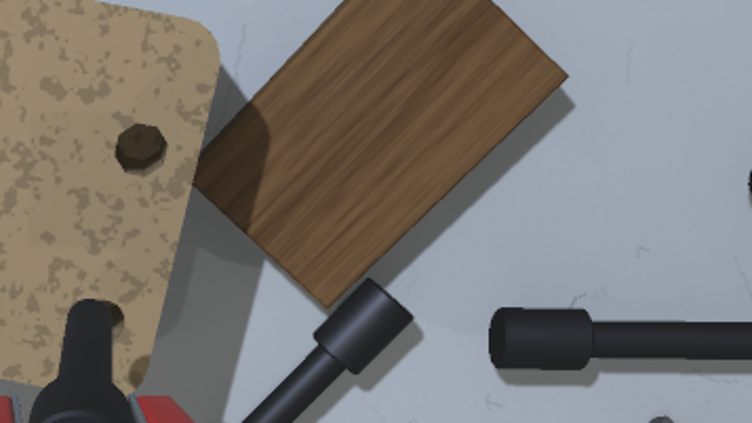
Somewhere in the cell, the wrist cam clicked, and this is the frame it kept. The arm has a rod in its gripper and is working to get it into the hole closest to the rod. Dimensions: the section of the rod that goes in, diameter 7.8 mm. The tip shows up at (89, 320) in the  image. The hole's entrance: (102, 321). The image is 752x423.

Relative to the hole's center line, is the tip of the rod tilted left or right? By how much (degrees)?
Left, 1°

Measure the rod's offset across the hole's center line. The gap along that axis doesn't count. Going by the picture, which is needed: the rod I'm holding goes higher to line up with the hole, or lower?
lower

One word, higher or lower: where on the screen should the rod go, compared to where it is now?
lower

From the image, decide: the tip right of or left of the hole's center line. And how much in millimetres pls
Left, 1.9 mm

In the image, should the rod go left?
No

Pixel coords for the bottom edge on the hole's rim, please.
(101, 342)

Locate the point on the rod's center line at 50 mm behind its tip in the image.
(82, 404)

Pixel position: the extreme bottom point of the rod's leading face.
(88, 339)

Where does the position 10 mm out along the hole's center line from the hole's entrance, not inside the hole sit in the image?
(101, 333)

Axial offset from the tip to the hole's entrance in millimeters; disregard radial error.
Can't tell exactly when looking along the axis: about 18 to 42 mm. A side view would help.

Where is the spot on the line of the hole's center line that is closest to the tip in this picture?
(99, 352)

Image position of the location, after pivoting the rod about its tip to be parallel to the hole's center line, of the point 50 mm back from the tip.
(76, 405)

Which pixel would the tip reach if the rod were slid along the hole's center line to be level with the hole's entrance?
(93, 292)

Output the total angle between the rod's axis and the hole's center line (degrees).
1°
